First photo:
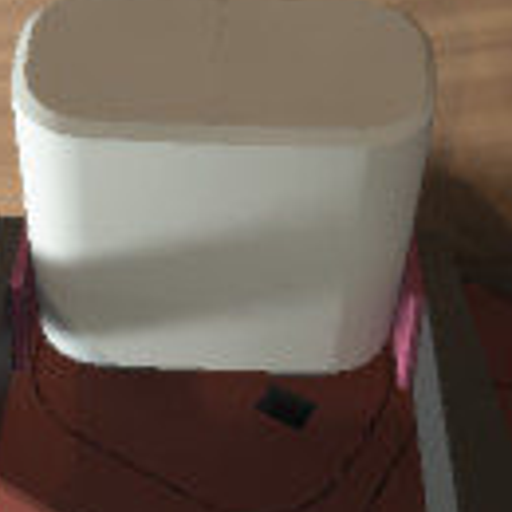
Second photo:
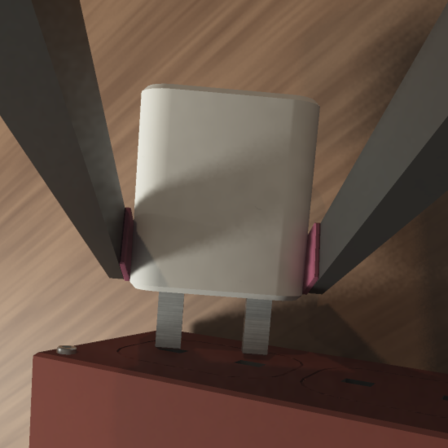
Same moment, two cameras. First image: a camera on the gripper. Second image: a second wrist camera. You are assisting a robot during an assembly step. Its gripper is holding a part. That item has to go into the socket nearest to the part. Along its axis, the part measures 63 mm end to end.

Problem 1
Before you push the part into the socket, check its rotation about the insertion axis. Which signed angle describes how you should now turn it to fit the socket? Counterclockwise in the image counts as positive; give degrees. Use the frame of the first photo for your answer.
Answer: -28.6°

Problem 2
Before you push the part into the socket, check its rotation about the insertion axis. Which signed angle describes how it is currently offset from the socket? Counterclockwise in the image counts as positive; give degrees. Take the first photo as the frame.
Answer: +28.6°
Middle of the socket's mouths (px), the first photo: (213, 370)
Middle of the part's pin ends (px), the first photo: (213, 364)
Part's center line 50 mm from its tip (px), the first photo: (223, 136)
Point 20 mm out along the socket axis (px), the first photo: (216, 292)
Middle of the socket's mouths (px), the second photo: (210, 356)
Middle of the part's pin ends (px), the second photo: (211, 351)
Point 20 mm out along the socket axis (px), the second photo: (216, 278)
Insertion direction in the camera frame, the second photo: [-0.08, 0.99, 0.13]
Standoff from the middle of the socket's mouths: 1.4 mm
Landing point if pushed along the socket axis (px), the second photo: (210, 356)
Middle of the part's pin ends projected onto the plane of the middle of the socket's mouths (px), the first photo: (213, 369)
